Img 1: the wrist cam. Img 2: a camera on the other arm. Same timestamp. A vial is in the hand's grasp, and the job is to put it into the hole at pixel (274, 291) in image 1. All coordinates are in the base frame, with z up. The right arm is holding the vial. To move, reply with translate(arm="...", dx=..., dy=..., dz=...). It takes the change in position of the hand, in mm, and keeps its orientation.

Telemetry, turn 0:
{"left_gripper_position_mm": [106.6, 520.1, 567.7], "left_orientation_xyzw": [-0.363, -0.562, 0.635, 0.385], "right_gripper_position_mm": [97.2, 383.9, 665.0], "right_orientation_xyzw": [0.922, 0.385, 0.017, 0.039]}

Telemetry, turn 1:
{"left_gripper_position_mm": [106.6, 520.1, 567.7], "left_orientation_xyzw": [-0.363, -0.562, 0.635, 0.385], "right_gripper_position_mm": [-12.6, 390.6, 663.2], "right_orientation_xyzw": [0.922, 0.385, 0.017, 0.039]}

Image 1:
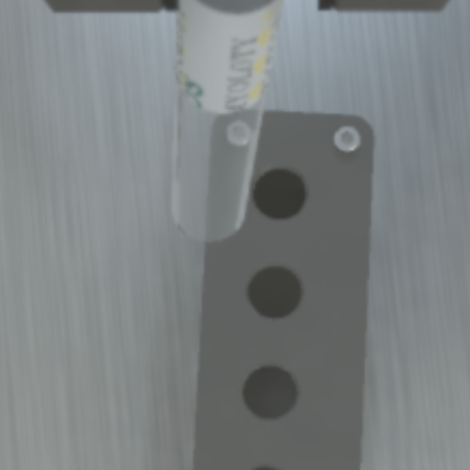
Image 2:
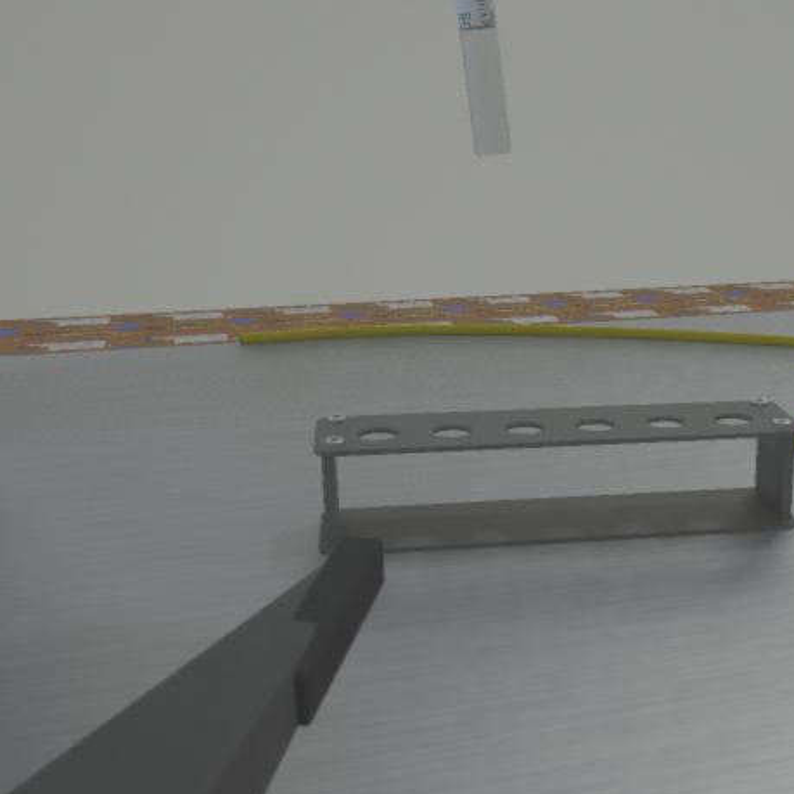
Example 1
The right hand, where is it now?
[-12.6, 390.6, 663.2]

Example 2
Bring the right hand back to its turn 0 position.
translate(arm="right", dx=109.8, dy=-6.7, dz=1.8)

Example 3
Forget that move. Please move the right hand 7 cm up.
translate(arm="right", dx=0.0, dy=0.0, dz=70.0)
